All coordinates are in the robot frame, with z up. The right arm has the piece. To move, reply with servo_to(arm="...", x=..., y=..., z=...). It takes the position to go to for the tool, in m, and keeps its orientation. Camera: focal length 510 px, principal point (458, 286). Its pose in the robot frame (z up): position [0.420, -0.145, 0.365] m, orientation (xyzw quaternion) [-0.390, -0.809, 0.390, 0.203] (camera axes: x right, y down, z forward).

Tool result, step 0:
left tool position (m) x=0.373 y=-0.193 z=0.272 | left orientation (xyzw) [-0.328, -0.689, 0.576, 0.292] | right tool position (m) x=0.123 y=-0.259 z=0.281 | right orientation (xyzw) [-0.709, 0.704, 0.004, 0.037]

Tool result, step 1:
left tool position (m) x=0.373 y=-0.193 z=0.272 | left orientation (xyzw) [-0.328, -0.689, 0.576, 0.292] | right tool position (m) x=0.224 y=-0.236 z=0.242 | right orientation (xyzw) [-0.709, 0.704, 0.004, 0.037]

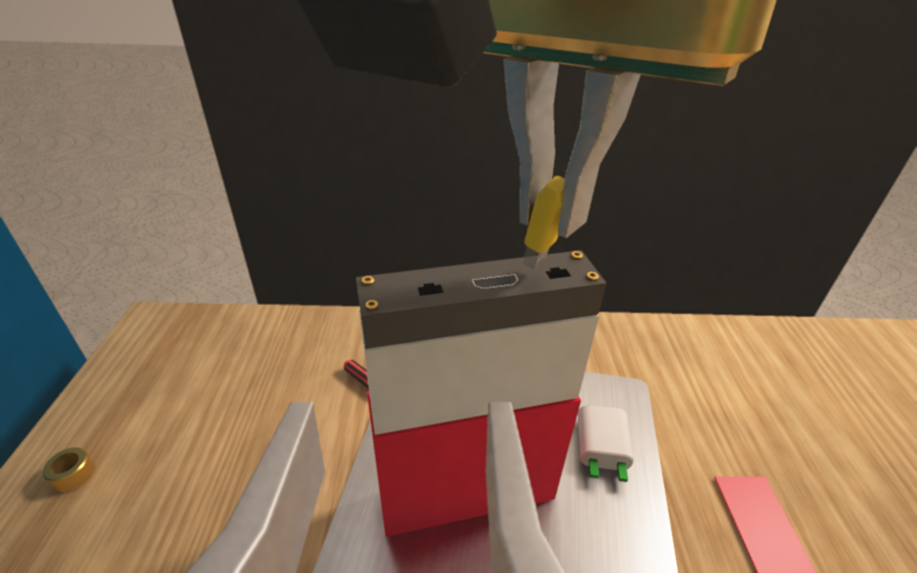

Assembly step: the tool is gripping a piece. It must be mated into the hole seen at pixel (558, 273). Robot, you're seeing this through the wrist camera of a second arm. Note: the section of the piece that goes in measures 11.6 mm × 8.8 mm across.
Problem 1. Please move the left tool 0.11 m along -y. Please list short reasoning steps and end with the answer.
Now at x=0.373 y=-0.193 z=0.272
Move by x=0.000 y=-0.110 z=0.000
x: 0.373 + 0.000 = 0.373
y: -0.193 - 0.110 = -0.303
z: 0.272 + 0.000 = 0.272
Final answer: servo_to(arm="left", x=0.373, y=-0.303, z=0.272)
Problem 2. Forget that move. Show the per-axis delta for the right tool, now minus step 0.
x=0.101 y=0.023 z=-0.039
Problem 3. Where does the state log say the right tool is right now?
x=0.224 y=-0.236 z=0.242
